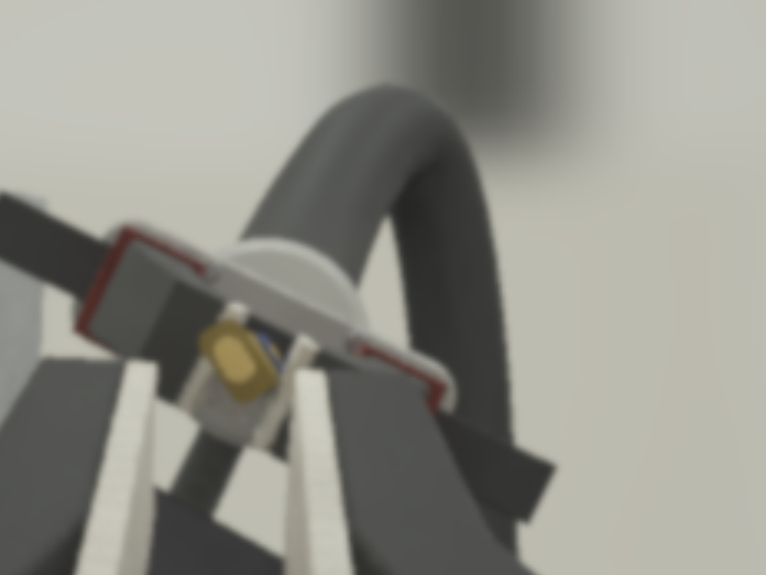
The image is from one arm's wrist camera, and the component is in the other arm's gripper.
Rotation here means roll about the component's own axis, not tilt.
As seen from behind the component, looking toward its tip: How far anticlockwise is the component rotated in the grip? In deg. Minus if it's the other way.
+31
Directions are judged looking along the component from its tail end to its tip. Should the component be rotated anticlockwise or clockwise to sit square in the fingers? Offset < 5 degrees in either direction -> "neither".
Clockwise
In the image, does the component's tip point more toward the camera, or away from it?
Toward
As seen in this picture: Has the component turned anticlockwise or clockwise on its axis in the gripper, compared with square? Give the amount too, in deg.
Clockwise, 31 degrees
